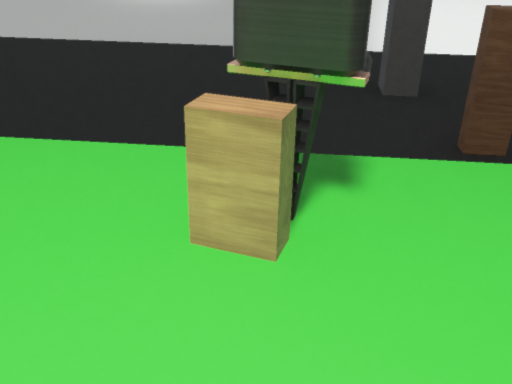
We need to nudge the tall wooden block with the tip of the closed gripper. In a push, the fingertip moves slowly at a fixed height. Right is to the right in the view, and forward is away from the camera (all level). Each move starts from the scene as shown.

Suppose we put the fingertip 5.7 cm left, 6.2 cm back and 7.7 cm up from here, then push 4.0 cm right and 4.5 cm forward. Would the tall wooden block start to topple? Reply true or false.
true

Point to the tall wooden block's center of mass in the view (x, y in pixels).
(240, 177)

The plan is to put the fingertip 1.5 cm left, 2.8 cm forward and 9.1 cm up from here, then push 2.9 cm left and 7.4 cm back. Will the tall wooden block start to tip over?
Yes

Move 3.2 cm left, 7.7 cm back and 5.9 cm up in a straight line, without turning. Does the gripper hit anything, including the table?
Yes.

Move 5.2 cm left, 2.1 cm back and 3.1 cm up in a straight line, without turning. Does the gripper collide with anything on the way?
Yes.

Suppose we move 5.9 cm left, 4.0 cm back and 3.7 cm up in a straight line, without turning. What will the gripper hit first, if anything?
The tall wooden block
